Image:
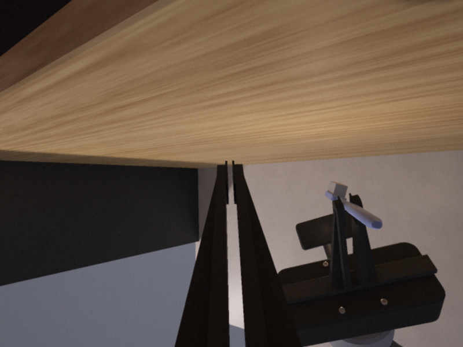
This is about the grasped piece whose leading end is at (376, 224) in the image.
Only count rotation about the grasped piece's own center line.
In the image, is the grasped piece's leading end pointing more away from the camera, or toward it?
Toward

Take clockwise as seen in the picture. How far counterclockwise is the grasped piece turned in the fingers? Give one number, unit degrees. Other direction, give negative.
-29

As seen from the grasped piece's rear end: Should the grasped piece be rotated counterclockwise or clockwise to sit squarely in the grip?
Clockwise
